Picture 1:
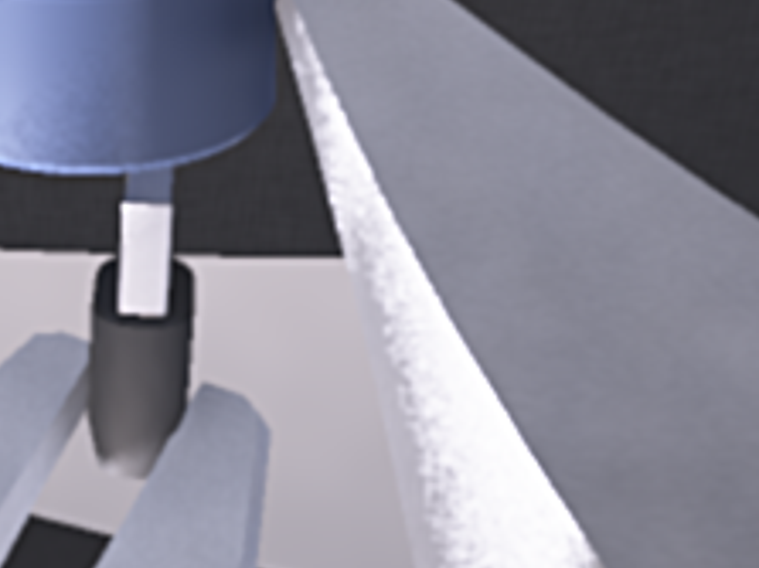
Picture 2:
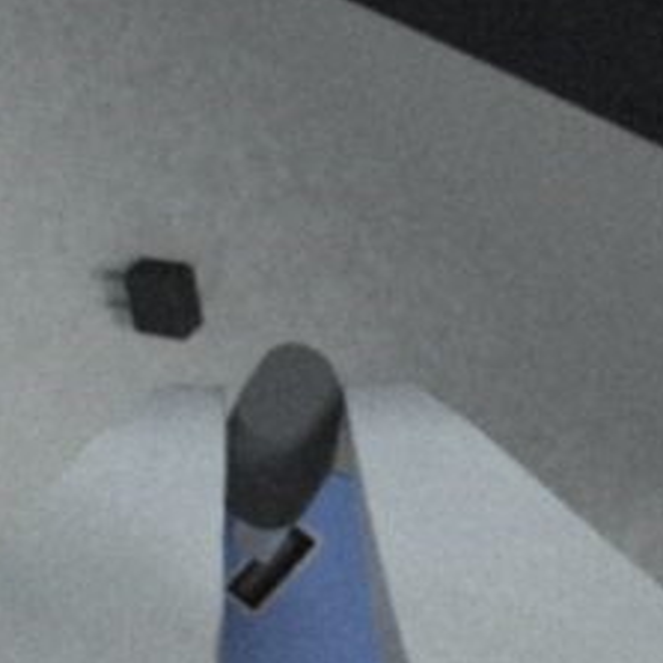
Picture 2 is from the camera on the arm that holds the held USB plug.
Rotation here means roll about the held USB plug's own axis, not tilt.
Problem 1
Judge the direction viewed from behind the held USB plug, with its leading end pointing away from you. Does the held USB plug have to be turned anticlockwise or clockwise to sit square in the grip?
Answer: Anticlockwise

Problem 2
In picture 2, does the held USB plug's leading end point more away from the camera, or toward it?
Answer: Away
